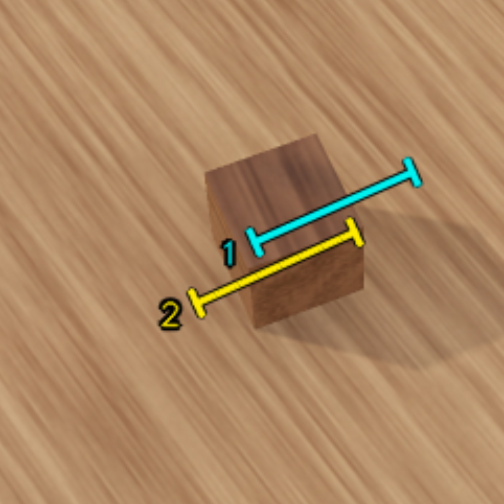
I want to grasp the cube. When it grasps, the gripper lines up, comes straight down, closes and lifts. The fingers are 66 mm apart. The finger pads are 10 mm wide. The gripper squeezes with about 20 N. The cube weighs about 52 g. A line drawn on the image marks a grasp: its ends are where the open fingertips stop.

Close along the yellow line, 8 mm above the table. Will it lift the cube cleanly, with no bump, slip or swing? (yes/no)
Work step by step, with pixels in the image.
Open fingertips: (196, 303) and (354, 232)
Way in: clear.
The fingers overlap it by 36 mm from their tips.
Width at the pads: 44 mm
Once gripped, the pads press on it head-on.
Weight: about 52 g
Center of mass: (285, 231), 4 mm horizontally from the middle of where it's gripped
The pads can hold that.
Answer: yes
